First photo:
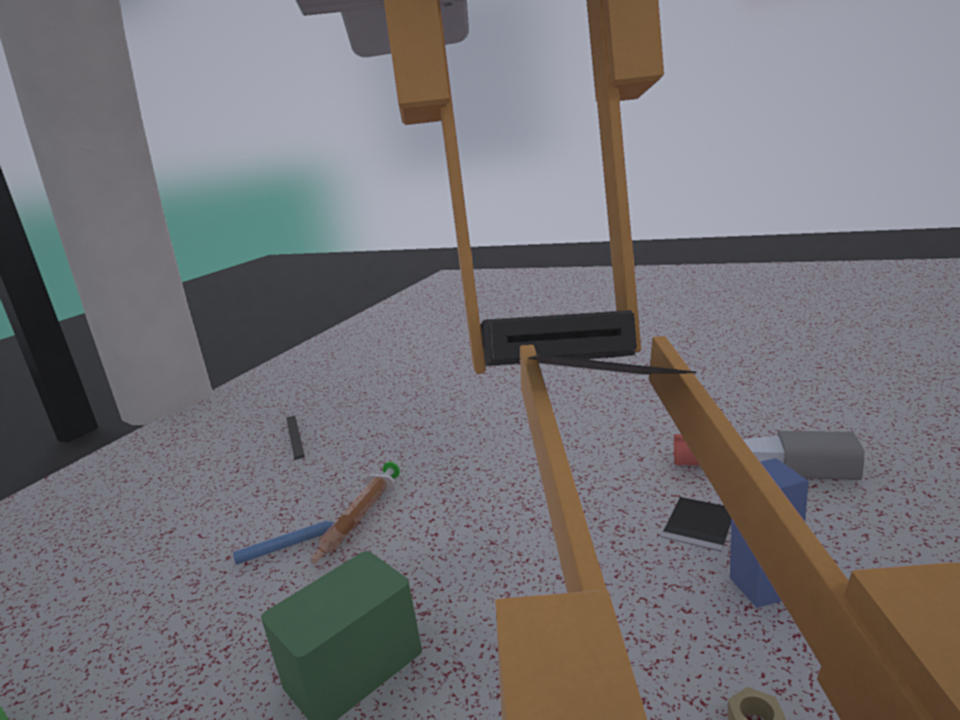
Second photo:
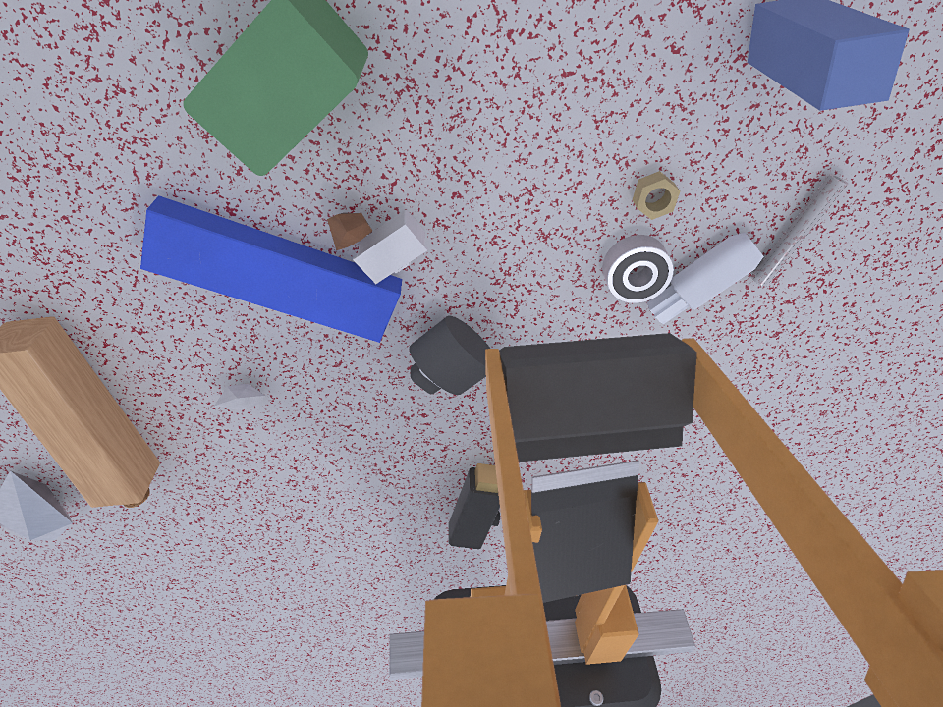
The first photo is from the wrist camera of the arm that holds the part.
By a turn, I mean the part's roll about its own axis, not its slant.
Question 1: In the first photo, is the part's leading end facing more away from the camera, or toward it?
away
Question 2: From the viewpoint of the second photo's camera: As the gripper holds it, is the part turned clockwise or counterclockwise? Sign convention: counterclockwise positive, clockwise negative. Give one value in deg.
10
